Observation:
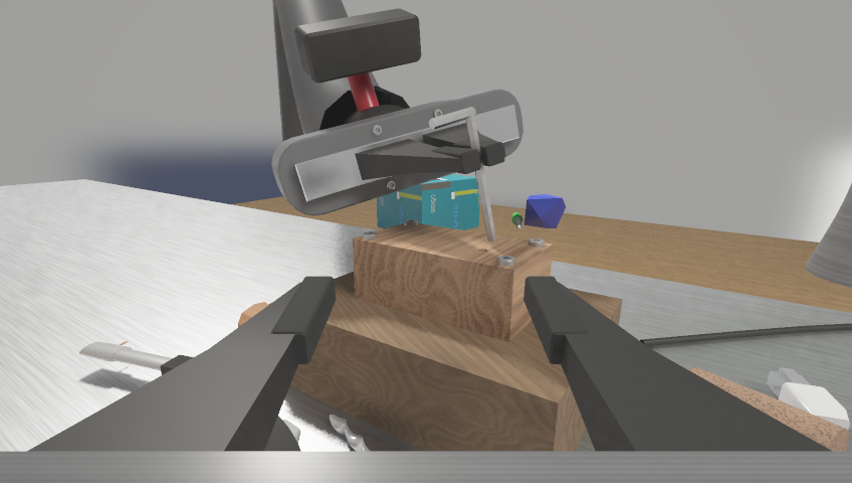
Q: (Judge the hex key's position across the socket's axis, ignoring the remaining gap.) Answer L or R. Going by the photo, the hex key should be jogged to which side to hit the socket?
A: L
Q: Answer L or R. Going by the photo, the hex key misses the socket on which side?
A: R
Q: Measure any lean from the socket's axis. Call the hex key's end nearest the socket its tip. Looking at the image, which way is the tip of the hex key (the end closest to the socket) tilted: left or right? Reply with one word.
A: right
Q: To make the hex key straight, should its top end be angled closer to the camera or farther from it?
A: It should be angled farther from the camera.
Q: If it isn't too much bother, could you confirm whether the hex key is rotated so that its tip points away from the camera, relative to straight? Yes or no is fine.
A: Yes
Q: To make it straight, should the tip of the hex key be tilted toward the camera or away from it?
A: The tip should be tilted 7° toward the camera.
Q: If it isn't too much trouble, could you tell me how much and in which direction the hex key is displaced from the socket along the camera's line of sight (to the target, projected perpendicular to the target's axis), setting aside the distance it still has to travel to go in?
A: 5.9 mm away from the camera
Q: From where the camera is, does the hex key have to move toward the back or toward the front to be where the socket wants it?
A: front
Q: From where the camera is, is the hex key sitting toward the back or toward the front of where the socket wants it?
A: back
